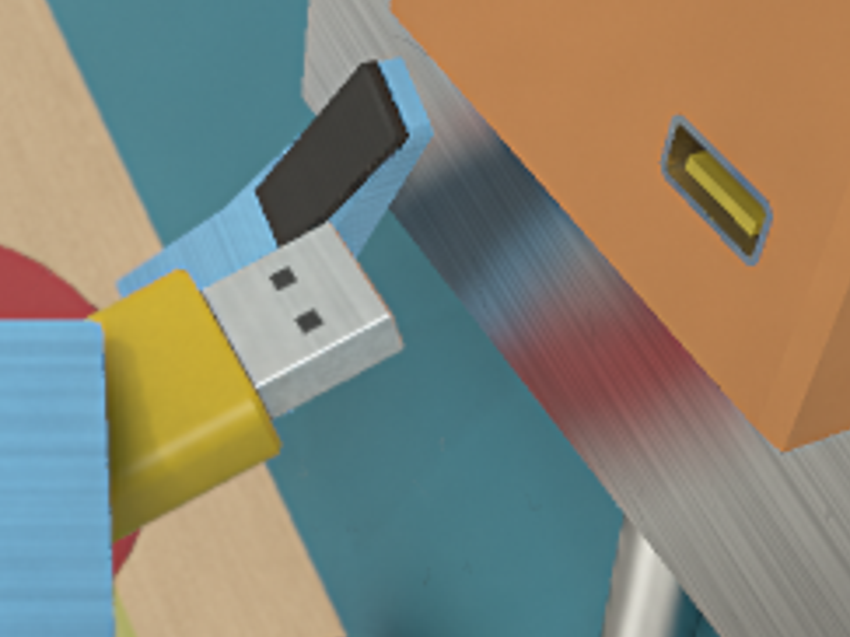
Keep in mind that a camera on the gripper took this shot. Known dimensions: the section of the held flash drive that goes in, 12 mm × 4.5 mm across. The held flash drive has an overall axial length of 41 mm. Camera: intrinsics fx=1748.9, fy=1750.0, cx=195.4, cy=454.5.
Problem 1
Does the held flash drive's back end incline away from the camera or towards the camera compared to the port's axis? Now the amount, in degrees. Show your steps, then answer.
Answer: If it were straight, the held flash drive would be seen about 67° from end-on
It's seen about 84° from end-on
Its back end leans 84 - 67 = 17° away from the camera, so its tip points towards the camera
Answer: 17° away

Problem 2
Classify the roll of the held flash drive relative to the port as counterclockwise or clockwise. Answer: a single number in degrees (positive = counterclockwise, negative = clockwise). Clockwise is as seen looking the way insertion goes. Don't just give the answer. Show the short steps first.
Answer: Across its tip, its midline runs from (336, 237) to (399, 332)
Matched to the port, that would run from (336, 235) to (400, 333)
So it's rolled about 2° counterclockwise
Answer: 2

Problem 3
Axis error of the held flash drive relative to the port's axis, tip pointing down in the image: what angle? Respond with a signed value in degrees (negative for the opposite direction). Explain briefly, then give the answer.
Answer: Tip at (367, 283)
20 mm back along its center line: (145, 403)
If it were straight, that would be at (133, 352)
The difference has a component of 53.4 px down in the image
At about 12.9 px/mm, that's 53.4 / 12.9 = 4.1 mm
Its back end leans asin(4.1 / 20) = 12° that way, so its tip points up in the image
Answer: -12
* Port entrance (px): (714, 189)
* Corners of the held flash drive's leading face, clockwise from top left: (329, 219), (392, 314), (406, 349), (343, 254)
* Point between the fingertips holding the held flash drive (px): (47, 417)
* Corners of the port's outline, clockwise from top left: (678, 120), (768, 211), (751, 260), (664, 169)
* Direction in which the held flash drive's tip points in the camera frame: [0.88, -0.47, -0.03]
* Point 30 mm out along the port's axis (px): (398, 282)
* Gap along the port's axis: 32.2 mm
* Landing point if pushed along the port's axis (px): (707, 183)
